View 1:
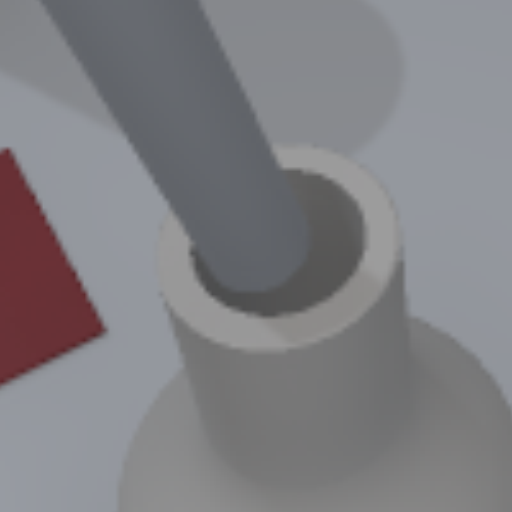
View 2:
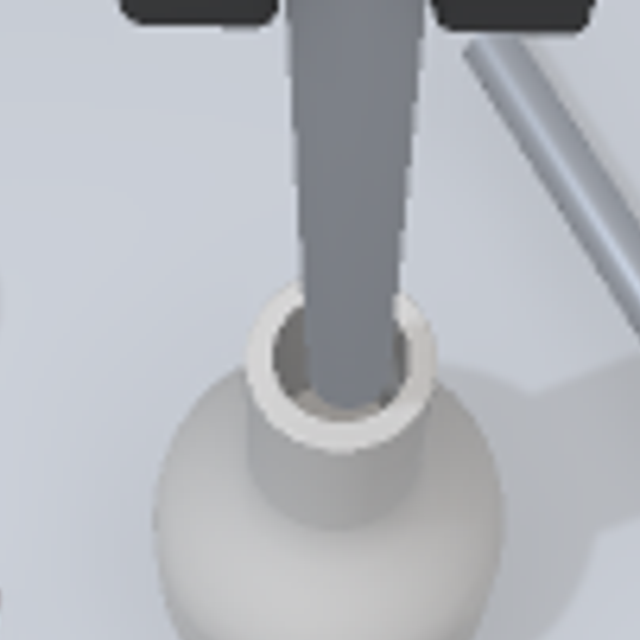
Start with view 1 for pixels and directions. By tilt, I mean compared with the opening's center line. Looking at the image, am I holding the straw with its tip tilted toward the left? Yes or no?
No
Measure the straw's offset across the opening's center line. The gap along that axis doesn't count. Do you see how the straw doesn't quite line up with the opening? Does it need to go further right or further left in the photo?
It needs to go further right.
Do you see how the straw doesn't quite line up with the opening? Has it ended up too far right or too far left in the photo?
It's ended up too far left.
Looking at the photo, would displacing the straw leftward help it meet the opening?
No
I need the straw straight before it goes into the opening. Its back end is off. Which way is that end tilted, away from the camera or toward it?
Toward the camera.
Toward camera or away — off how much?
1.8 mm toward the camera.
